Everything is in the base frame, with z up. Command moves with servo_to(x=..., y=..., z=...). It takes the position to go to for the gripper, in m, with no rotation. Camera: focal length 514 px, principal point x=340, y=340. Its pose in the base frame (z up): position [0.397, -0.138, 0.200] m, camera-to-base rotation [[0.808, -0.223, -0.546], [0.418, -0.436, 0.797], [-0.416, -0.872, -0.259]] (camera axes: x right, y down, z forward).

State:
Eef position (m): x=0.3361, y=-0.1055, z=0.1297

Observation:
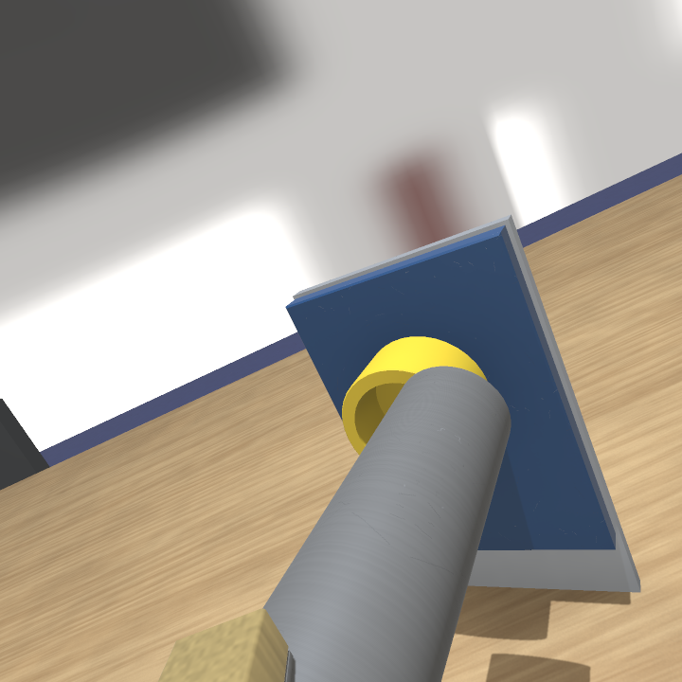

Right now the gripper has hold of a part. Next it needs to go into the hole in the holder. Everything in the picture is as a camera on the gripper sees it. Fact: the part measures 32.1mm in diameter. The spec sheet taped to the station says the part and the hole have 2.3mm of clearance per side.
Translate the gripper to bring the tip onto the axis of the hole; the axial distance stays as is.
servo_to(x=0.3138, y=-0.1055, z=0.1210)
